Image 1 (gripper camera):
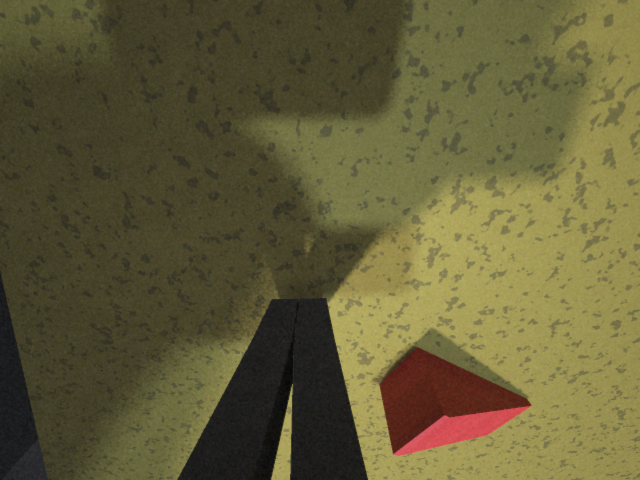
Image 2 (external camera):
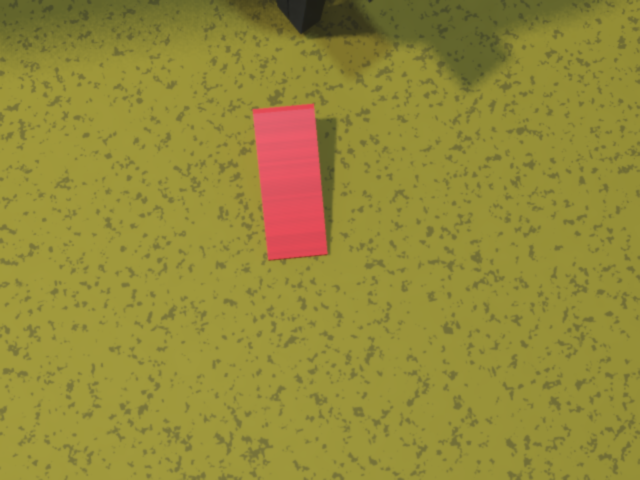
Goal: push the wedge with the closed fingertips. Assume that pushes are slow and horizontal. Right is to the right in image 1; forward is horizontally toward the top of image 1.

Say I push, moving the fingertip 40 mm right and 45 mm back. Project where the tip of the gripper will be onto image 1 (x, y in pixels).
(405, 403)

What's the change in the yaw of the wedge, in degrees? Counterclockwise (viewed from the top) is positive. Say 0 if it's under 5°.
17
